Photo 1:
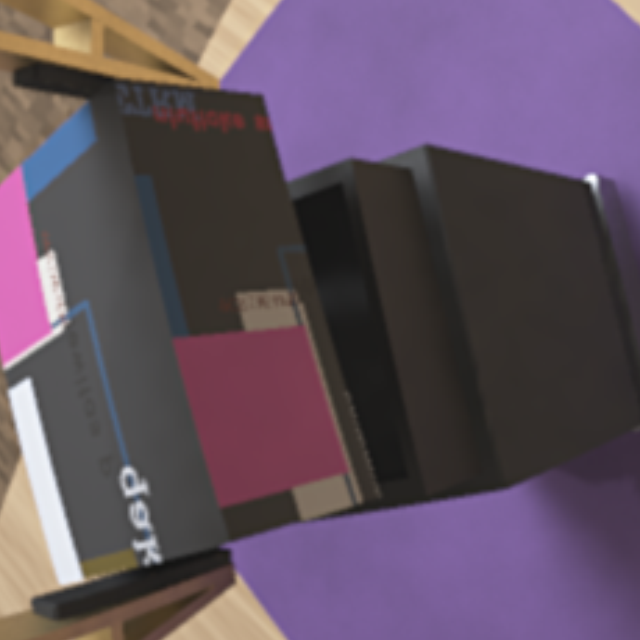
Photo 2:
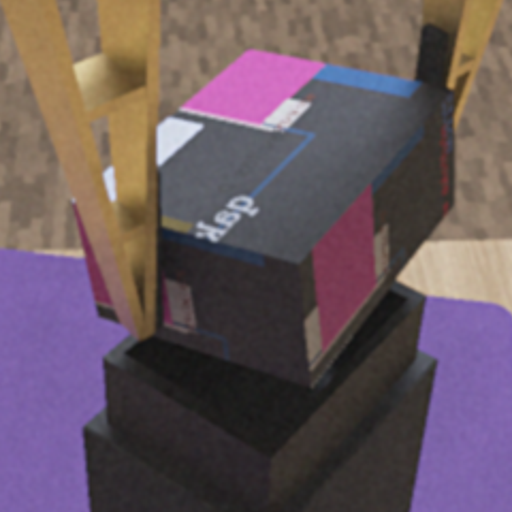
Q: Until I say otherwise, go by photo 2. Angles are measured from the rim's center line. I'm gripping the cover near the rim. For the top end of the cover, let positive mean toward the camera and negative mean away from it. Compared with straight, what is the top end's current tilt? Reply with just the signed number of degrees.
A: -5
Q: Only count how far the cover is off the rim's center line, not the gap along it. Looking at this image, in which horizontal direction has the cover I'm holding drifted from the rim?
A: To the right.
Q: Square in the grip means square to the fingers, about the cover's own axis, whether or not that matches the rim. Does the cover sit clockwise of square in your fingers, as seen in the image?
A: No
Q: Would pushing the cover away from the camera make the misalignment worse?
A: Yes
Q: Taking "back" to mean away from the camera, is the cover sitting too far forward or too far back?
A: too far back
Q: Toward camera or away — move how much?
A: 2.7 mm toward the camera.
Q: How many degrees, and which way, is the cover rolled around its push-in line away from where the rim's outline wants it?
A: 6° counterclockwise.
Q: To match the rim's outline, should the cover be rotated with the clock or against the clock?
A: with
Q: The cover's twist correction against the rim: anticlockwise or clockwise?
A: The twist correction is clockwise.
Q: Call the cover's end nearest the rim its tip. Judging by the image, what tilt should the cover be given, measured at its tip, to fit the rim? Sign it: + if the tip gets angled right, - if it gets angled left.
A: -8°
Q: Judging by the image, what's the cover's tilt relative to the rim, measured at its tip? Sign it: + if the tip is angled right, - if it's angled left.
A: 8°
